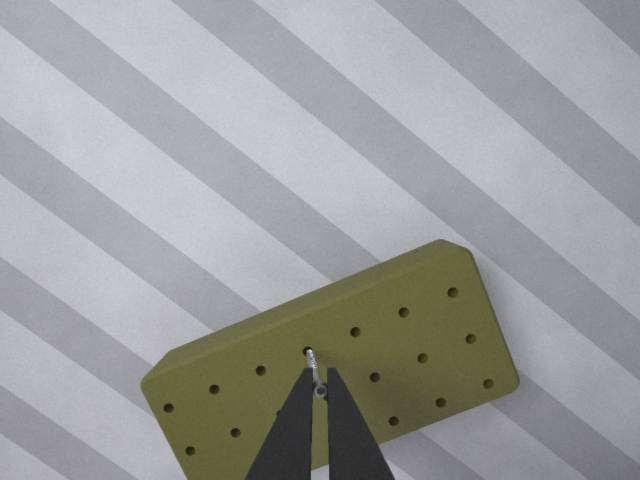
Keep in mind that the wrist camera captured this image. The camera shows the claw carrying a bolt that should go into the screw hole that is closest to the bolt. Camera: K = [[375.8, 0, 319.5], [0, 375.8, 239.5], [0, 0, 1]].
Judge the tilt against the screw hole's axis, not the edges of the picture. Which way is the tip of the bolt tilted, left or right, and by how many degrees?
Left, 8 degrees
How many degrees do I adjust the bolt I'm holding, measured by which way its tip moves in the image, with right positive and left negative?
8°
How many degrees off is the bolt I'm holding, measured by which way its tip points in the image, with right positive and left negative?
-8°
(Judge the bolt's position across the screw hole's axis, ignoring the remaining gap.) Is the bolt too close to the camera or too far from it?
Too close
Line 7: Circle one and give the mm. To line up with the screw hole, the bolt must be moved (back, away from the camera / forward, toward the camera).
Back, away from the camera, 0.8 mm
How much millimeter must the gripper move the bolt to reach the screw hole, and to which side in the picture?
0.9 mm to the left
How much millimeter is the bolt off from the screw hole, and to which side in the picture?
0.9 mm to the right
